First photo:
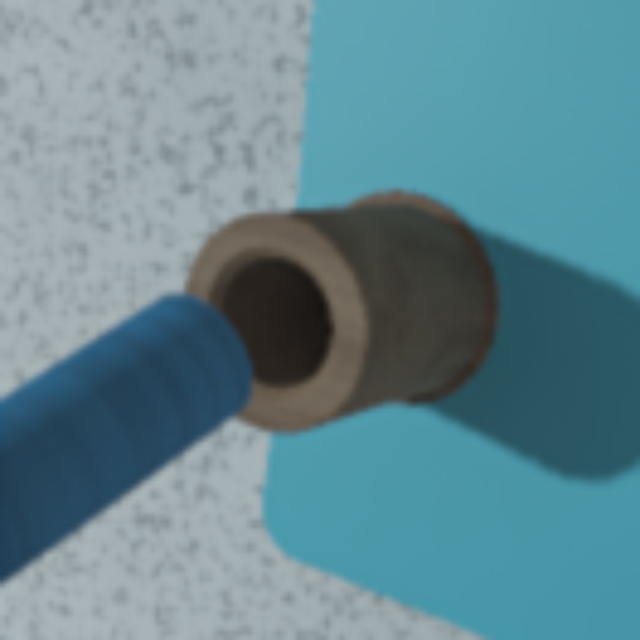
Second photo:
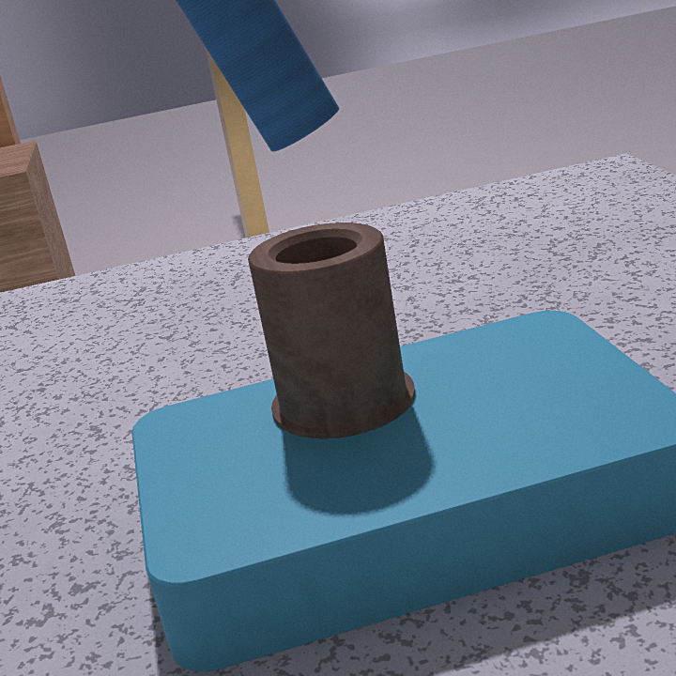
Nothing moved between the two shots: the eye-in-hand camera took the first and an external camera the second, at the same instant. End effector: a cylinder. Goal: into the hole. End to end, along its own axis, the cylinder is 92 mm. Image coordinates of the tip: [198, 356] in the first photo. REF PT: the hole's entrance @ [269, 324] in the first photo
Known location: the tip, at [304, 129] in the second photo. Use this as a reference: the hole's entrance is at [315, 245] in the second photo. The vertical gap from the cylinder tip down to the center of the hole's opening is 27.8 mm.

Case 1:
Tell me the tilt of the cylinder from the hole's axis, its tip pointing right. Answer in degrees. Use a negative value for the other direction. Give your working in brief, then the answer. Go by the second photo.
Tip at [304, 129]
20 mm back along its center line: [252, 43]
If it were straight, that would be at [287, 30]
The difference has a component of 36.9 px left
At about 5.0 px/mm, that's 36.9 / 5.0 = 7.4 mm
Its rear end leans asin(7.4 / 20) = 22° that way, so its tip points right
Final answer: 22
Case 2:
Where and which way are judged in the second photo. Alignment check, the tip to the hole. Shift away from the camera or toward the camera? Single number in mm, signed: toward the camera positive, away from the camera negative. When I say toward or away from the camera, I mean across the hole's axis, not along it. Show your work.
The second photo: tip at [304, 129], hole at [315, 245]
The first photo: tip at [198, 356], hole at [269, 324]
Let g be the gap along the axis, d the offset away from the second photo's camera, and s the offset to the right in the second photo
s ≈ 2.3 mm
In the second photo it looks 24.0 mm out along the axis: 0.95 g + 0.32 d = 24.0
In the first photo it looks 2.0 mm across the axis (down is positive): -0.53 d - 0.85 s = 2.0
Solving: g = 27.8 mm, d = -7.5 mm
Final answer: -7.5
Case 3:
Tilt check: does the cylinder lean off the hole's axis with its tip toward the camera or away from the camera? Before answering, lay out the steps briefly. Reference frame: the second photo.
If it were straight, the cylinder would be seen about 78° from end-on
It's seen about 81° from end-on
Its rear end leans 81 - 78 = 3° away from the camera, so its tip points toward the camera
Final answer: toward
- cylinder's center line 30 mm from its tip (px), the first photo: [12, 482]
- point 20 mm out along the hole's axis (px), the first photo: [184, 341]
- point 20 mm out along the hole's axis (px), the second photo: [299, 159]
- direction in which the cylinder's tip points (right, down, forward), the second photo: [0.52, 0.79, 0.34]
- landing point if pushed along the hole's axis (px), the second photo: [327, 254]
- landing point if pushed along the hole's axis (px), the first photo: [318, 329]
